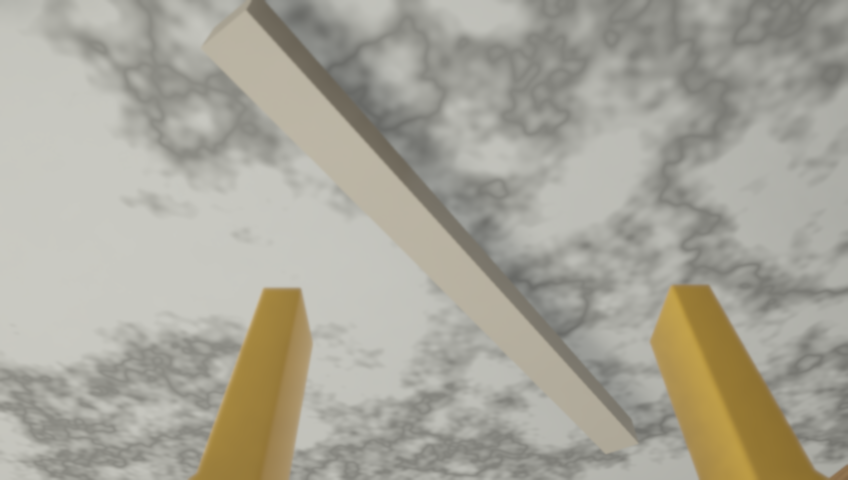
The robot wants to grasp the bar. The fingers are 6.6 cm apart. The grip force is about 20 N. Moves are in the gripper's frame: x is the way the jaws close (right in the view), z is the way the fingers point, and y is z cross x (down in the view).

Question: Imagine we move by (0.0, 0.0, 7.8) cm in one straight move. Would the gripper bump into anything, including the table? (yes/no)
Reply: yes
